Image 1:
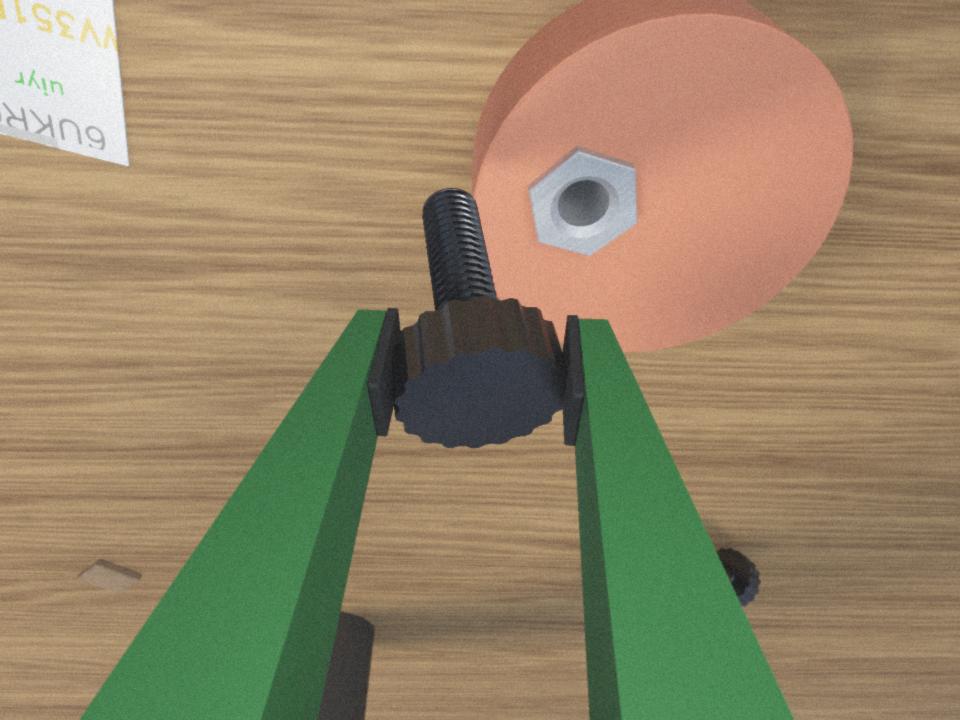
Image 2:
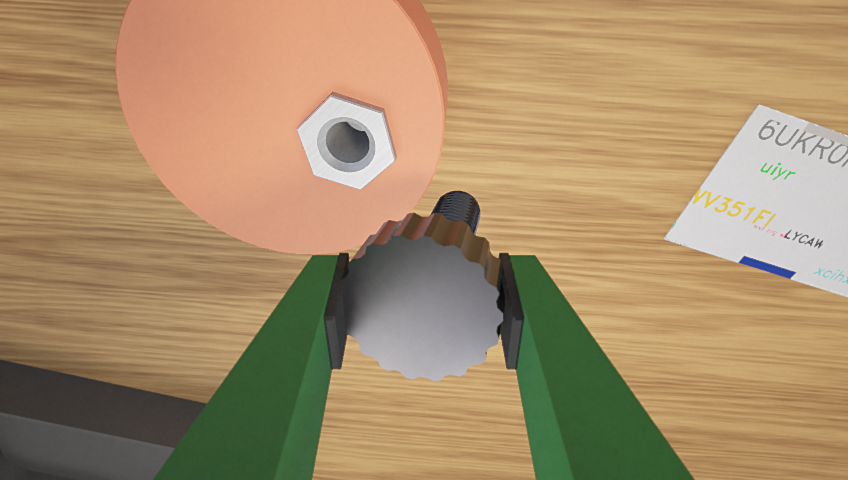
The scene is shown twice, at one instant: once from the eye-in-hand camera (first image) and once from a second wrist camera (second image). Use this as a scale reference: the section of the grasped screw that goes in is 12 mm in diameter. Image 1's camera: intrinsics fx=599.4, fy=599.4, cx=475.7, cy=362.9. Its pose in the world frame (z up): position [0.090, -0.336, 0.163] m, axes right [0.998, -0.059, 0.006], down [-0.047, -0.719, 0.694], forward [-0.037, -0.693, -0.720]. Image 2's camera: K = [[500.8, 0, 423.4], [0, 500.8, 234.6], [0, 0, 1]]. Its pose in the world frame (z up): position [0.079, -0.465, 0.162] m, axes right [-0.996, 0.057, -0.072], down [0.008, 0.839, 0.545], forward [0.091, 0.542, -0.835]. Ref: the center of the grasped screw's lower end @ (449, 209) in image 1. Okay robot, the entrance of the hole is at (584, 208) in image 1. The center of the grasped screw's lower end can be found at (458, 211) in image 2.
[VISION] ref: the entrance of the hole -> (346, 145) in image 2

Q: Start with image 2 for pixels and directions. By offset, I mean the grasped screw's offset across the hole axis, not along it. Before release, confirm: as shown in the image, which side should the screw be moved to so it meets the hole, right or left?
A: Left
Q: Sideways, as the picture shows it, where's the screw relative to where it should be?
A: Too far right
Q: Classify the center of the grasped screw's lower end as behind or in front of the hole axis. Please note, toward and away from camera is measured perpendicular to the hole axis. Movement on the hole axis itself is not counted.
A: behind
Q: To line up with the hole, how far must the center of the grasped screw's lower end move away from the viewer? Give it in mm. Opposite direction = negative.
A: -1.6
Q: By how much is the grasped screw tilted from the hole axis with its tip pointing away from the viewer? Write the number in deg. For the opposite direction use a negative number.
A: 7
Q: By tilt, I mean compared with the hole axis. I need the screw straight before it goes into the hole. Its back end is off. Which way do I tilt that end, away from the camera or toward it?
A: Away from the camera.
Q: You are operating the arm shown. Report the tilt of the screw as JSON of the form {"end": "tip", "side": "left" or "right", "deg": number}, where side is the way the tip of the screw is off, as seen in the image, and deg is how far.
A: {"end": "tip", "side": "right", "deg": 10}
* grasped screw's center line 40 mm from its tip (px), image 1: (476, 360)
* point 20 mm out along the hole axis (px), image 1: (597, 254)
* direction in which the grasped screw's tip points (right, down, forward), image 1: [-0.14, -0.79, 0.59]
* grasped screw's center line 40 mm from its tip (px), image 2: (427, 287)
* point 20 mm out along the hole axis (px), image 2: (329, 177)
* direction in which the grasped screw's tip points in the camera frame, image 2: [0.20, -0.39, 0.90]
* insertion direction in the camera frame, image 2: [0.07, -0.54, 0.84]
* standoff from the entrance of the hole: 17.6 mm
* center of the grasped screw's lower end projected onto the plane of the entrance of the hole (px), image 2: (459, 180)
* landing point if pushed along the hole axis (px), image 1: (451, 171)
